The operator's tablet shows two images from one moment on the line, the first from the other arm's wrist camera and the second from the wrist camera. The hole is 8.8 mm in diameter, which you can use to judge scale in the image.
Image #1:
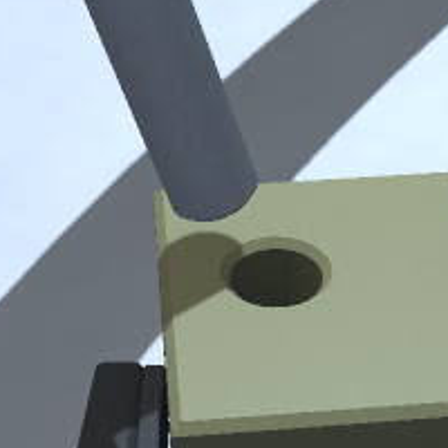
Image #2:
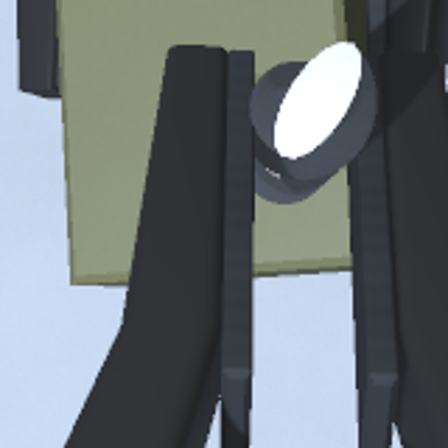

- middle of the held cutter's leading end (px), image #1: [217, 198]
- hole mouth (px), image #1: [276, 271]
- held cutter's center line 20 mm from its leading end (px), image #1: [145, 17]
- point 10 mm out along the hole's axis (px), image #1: [275, 183]
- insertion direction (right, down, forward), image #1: [0.00, 0.78, 0.62]
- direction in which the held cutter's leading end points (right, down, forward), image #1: [0.29, 0.75, 0.60]
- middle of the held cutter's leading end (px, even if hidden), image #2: [284, 161]
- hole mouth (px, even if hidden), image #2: [247, 123]
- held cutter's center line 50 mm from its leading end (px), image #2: [305, 123]
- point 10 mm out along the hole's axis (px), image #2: [218, 115]
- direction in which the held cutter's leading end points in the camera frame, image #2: [0.04, 0.19, 0.98]
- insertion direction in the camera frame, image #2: [0.32, 0.19, 0.93]
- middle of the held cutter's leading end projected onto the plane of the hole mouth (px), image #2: [297, 164]
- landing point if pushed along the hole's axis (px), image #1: [219, 244]
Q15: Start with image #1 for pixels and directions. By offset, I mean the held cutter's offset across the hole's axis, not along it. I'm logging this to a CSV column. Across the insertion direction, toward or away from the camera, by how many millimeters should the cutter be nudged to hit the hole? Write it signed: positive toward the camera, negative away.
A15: 4.1
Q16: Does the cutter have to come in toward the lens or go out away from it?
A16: in
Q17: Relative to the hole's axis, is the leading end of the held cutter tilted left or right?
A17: right
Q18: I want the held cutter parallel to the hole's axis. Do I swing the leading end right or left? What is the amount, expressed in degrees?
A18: left, 17 degrees
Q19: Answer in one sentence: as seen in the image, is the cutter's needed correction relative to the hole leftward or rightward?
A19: Its needed correction is rightward.
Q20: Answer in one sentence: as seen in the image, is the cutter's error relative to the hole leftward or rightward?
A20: Its error is leftward.
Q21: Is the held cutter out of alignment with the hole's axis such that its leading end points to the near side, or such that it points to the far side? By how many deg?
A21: near side, 1 degree
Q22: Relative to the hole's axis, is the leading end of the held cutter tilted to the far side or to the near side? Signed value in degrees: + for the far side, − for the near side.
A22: -1
